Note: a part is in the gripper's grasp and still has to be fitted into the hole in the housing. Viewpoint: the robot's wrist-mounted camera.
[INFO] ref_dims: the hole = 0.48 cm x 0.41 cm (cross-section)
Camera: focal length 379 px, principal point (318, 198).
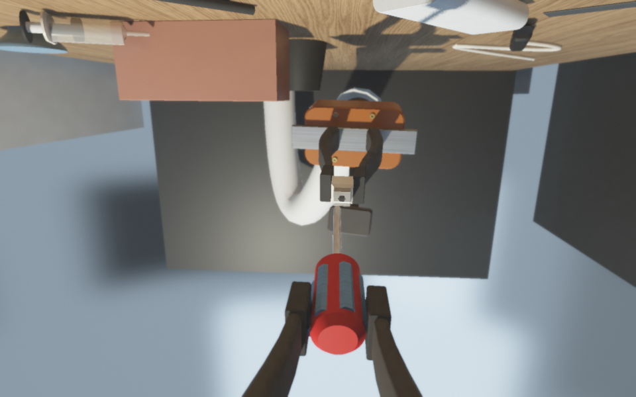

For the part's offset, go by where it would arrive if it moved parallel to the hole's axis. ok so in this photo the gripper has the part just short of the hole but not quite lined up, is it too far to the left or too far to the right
too far to the left
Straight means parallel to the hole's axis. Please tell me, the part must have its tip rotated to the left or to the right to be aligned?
To the right.
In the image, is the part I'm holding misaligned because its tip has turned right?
No
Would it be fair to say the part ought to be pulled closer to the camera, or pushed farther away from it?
pulled
